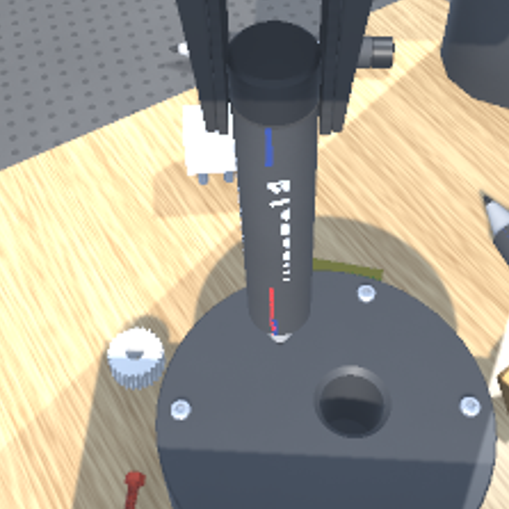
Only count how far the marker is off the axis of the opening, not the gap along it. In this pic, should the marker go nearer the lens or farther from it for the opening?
Nearer

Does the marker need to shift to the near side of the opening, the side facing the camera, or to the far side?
near

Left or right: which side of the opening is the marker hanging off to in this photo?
left

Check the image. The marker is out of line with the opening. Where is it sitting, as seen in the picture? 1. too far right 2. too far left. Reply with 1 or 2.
2

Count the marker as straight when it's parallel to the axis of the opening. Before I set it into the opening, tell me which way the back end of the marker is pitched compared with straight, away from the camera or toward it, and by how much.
Toward the camera by 4°

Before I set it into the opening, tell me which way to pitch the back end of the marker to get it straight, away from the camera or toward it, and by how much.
Away from the camera by 4°

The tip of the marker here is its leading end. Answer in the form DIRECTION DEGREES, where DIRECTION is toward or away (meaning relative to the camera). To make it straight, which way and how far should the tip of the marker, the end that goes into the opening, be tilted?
toward 4
